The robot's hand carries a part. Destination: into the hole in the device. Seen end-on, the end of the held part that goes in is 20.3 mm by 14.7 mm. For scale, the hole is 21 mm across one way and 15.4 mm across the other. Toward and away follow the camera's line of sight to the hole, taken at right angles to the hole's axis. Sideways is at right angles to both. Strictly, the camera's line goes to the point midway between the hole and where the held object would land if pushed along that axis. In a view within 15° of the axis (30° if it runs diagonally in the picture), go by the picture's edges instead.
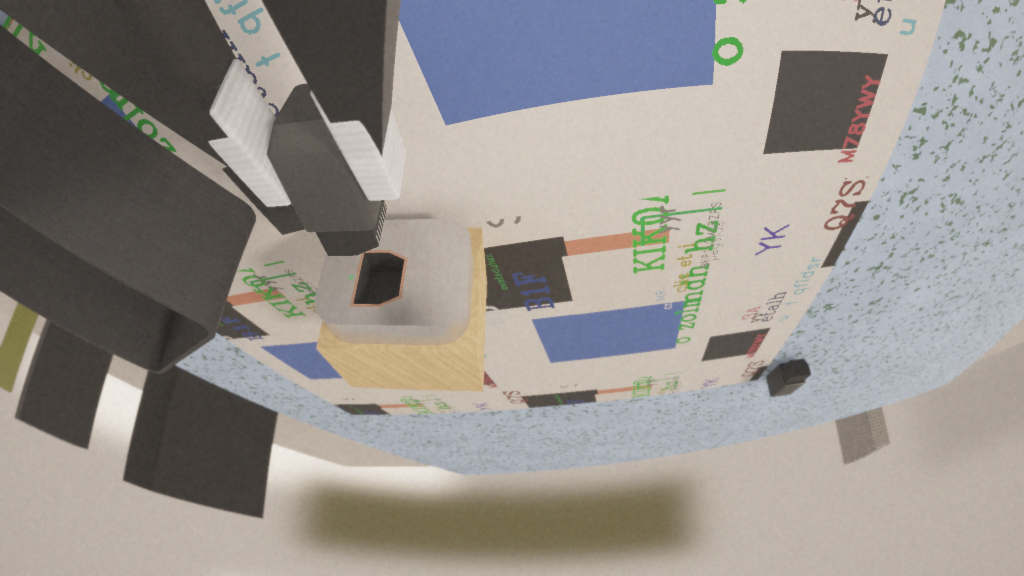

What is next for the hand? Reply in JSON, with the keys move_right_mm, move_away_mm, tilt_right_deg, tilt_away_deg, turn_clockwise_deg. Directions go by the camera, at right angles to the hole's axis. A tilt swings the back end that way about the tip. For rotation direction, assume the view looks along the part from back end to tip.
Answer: {"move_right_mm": -0.1, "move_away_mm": 0.1, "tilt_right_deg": 0, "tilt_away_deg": 0, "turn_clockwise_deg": 0}
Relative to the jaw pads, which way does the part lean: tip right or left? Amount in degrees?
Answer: 0°
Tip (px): (359, 228)
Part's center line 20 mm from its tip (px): (339, 179)
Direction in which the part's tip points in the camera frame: [-0.01, 0.53, 0.85]
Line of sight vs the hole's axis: 37°
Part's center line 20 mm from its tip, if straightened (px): (339, 179)
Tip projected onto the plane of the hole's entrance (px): (380, 277)
